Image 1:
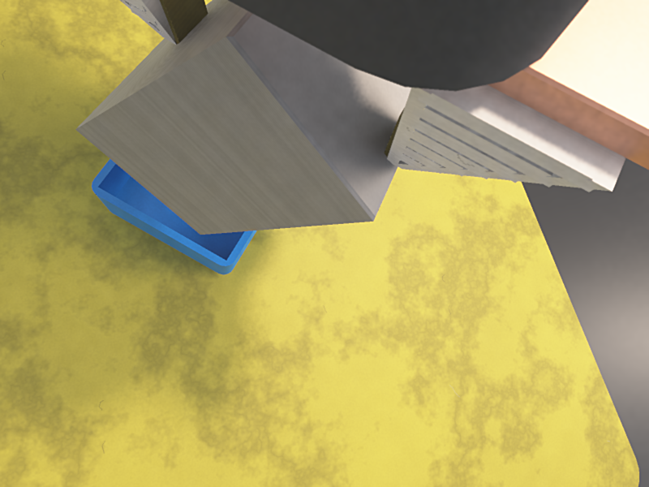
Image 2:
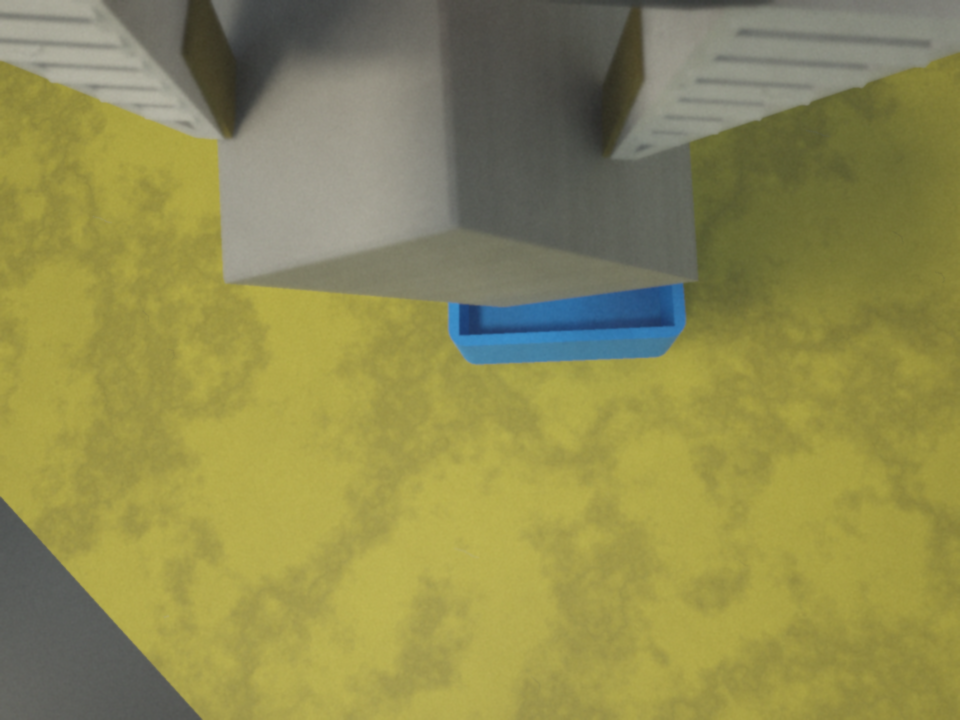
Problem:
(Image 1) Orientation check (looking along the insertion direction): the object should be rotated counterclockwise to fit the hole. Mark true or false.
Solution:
True

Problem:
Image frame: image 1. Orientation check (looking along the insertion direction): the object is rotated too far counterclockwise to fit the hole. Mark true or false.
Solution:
False

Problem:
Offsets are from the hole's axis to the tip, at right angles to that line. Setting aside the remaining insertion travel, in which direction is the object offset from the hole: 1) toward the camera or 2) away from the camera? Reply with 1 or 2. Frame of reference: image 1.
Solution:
2

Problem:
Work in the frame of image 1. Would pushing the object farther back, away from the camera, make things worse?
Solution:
Yes

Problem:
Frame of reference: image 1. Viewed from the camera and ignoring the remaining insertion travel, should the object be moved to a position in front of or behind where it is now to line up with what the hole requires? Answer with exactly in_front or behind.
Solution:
in_front

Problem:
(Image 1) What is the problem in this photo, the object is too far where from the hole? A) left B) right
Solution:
A

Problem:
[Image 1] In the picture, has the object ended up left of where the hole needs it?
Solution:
Yes

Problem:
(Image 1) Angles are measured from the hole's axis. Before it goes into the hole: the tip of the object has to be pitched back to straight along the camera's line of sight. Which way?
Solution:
Toward the lens

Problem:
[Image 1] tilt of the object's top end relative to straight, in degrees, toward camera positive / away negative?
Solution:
+13.7°

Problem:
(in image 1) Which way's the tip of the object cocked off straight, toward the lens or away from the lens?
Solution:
Away

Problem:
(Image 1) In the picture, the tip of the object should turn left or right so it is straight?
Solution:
right

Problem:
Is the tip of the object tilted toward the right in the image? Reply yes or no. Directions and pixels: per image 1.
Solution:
no
